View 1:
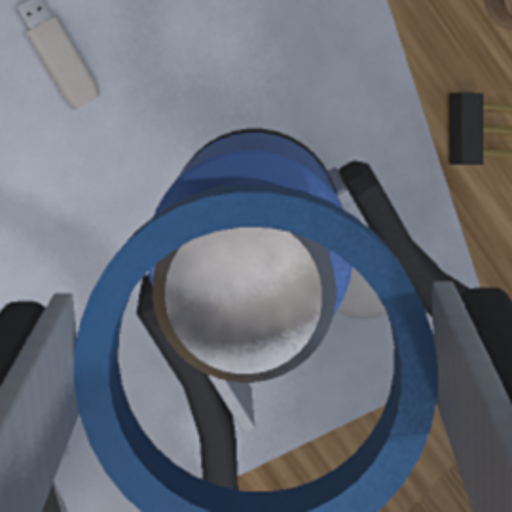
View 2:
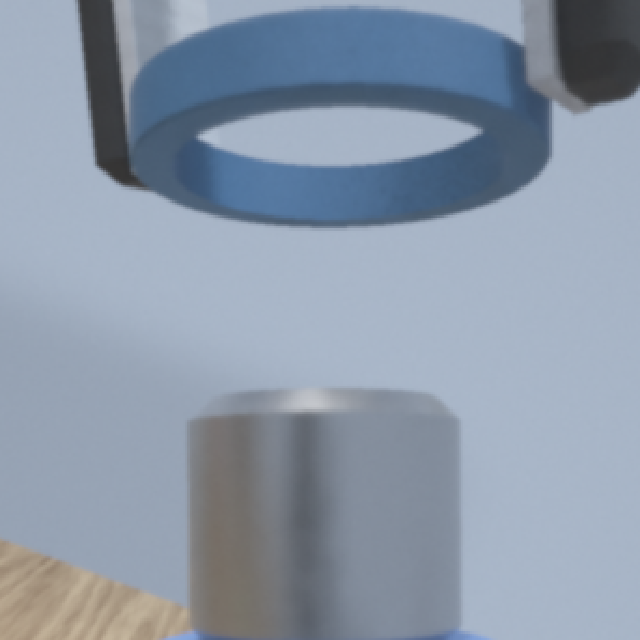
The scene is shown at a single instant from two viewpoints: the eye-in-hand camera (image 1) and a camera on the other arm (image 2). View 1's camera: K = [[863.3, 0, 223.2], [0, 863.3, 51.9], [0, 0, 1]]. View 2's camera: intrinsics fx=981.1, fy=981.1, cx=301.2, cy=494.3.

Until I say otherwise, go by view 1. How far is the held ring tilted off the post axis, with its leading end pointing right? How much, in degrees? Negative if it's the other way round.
0

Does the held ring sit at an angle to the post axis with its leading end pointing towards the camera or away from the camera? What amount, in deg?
0°

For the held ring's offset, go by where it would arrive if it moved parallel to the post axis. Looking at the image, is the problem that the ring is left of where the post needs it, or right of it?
It's right of it.

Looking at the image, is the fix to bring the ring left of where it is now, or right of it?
The fix is to bring it left.
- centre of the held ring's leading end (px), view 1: (255, 354)
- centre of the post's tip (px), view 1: (243, 295)
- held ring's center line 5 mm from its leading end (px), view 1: (253, 371)
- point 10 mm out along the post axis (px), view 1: (239, 319)
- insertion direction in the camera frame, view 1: [0.06, -0.01, 1.00]
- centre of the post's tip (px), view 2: (323, 400)
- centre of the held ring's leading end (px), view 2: (339, 172)
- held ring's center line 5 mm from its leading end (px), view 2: (338, 116)
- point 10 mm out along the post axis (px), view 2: (322, 290)
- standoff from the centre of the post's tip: 20.2 mm
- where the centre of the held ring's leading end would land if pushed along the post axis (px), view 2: (340, 398)
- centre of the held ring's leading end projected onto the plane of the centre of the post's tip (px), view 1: (259, 299)
